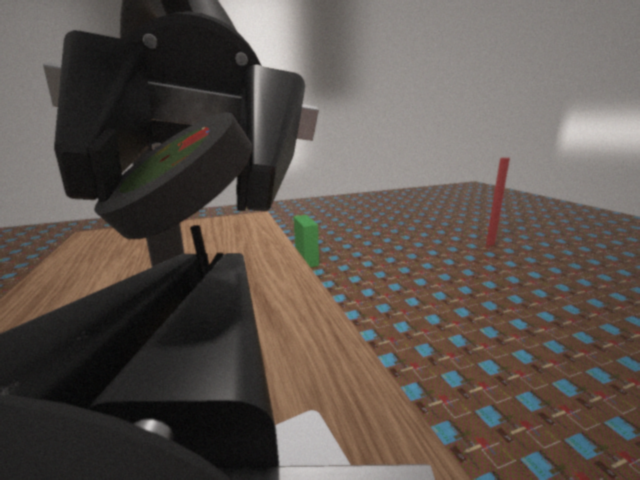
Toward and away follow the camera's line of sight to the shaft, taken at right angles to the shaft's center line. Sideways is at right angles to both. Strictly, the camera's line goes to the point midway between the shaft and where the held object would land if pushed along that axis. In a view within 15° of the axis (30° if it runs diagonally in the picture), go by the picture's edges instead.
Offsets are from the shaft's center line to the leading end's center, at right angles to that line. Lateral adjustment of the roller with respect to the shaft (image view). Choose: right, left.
Left

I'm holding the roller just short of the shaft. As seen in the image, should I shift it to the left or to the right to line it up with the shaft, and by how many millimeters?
To the left, 0.8 mm

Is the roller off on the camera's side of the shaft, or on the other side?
the other side

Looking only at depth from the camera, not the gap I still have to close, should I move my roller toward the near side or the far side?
Toward the near side.

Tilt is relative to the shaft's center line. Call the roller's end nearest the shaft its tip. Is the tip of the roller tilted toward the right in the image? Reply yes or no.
yes

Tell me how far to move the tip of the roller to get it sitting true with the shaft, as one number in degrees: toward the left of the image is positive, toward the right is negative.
27°

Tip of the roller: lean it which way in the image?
Left
